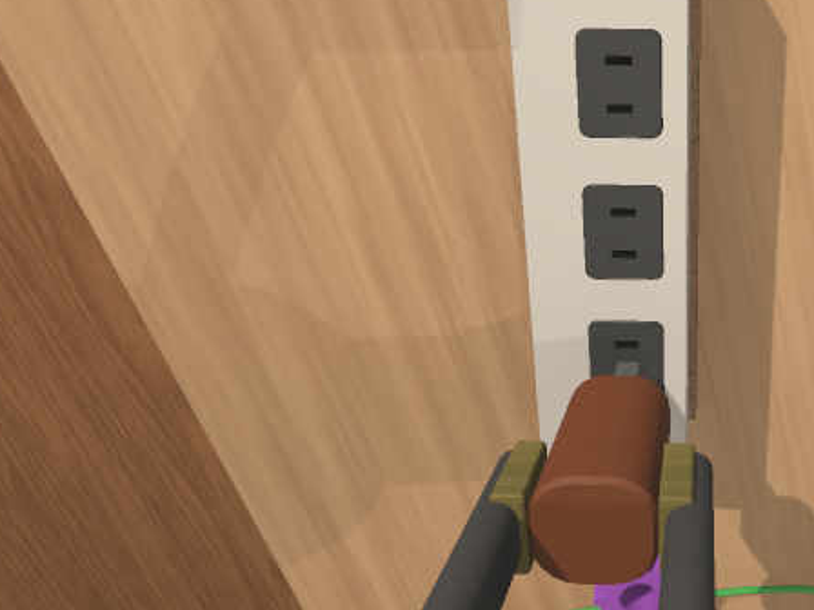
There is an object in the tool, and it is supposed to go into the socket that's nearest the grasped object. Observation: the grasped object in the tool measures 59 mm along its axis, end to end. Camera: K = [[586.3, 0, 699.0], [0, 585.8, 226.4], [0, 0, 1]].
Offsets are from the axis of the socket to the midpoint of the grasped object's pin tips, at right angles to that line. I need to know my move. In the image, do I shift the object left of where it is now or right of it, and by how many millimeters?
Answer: Left of it, 2.1 mm
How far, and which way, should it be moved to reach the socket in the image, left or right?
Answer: 2.1 mm left
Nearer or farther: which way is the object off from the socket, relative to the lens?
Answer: Farther
